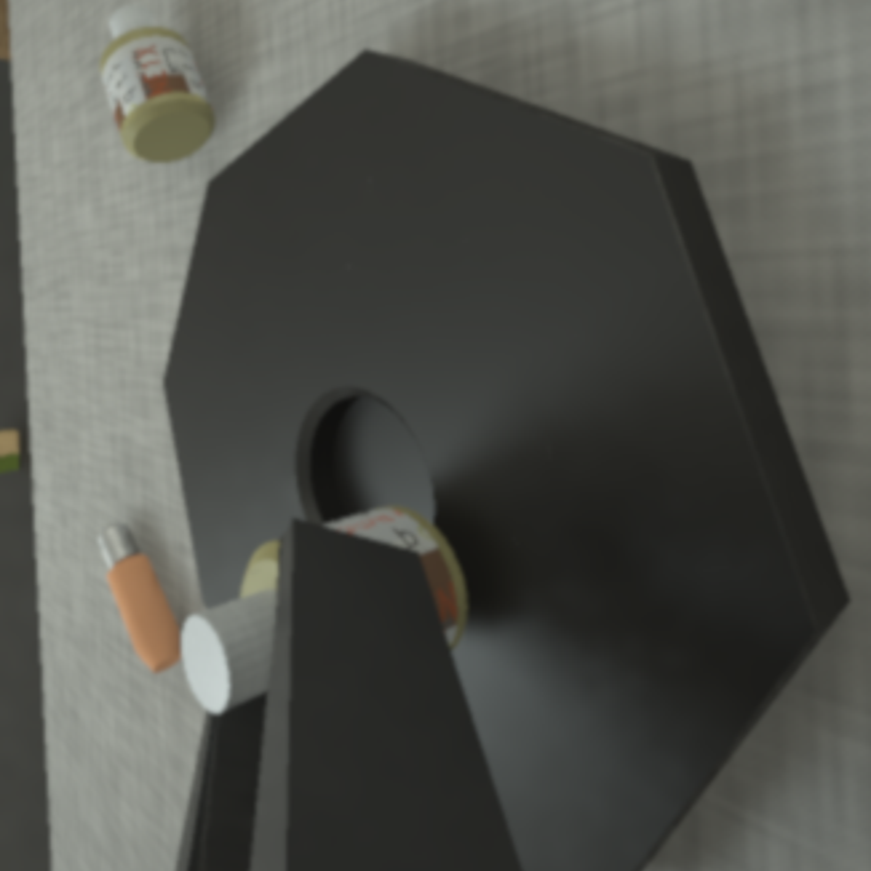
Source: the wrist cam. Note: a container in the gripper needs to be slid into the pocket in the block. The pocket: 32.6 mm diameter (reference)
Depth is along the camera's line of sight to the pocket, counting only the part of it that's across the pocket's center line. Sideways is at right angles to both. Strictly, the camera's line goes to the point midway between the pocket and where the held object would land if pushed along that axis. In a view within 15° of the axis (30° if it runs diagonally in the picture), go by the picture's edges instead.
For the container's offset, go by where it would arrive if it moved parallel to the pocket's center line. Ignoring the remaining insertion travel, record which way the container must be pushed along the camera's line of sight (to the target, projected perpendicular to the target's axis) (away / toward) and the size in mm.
Away, 10.7 mm

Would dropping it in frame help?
No

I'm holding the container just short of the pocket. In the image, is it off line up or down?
down
